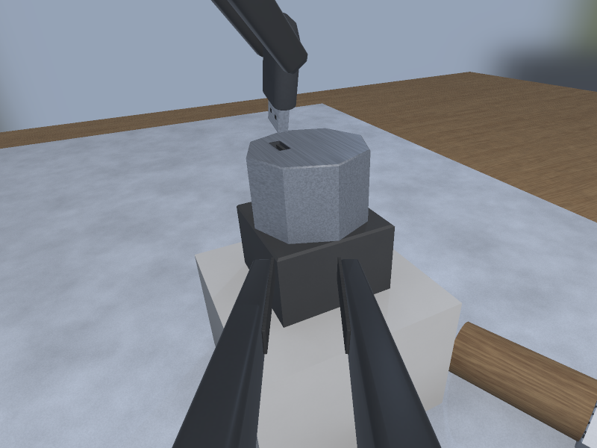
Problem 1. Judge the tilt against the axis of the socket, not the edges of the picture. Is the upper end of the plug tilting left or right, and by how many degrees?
Right, 6.3 degrees

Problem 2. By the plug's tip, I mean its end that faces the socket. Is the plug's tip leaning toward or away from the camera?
It's leaning away from the camera.
